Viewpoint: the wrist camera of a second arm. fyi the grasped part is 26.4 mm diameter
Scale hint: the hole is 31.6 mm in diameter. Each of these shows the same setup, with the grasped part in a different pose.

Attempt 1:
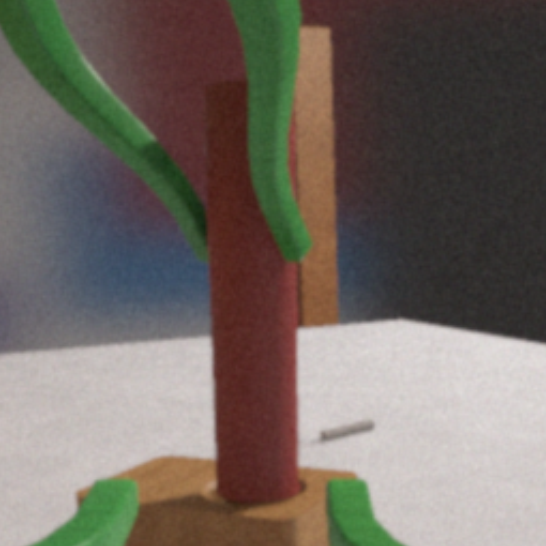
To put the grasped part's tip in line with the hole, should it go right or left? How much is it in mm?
1.2 mm left
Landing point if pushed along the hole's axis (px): (258, 494)

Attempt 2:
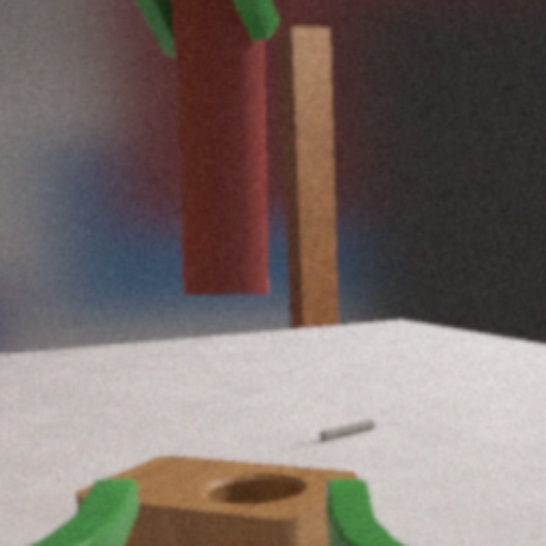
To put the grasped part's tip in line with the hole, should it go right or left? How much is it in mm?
5.4 mm right
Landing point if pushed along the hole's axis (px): (237, 487)

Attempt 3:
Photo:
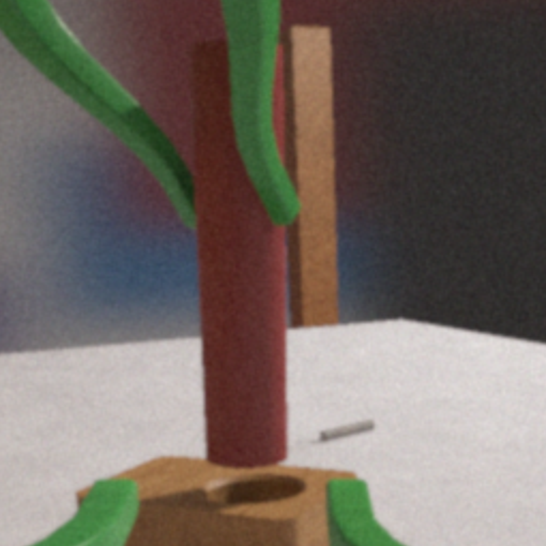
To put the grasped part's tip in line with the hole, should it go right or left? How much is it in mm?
1.7 mm right
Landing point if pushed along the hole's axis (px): (248, 490)

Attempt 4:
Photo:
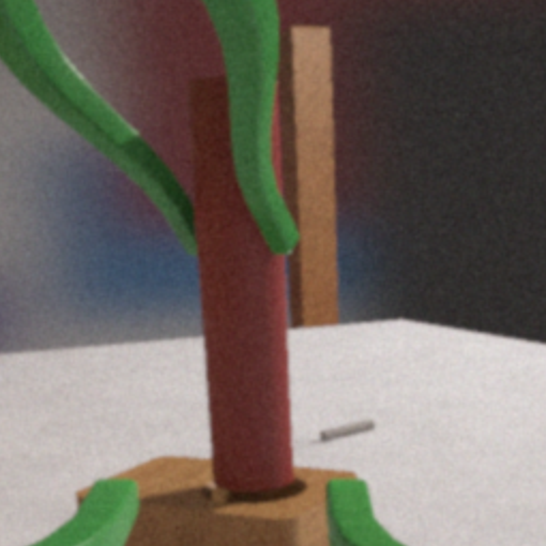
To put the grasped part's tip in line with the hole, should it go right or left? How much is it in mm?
0.0 mm
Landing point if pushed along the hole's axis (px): (254, 487)

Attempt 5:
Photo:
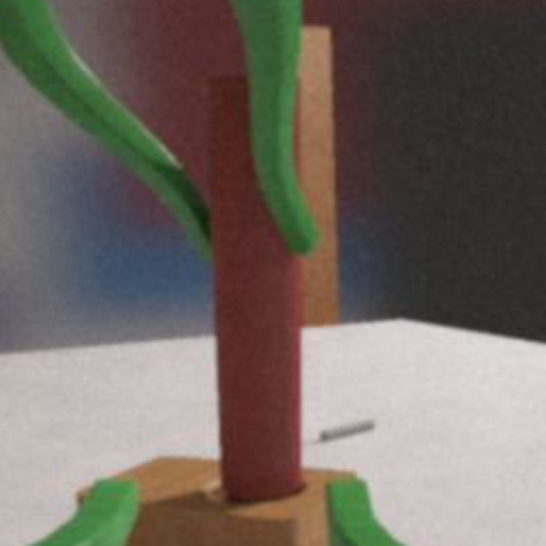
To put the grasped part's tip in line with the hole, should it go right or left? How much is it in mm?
2.4 mm left
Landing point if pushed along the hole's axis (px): (261, 489)
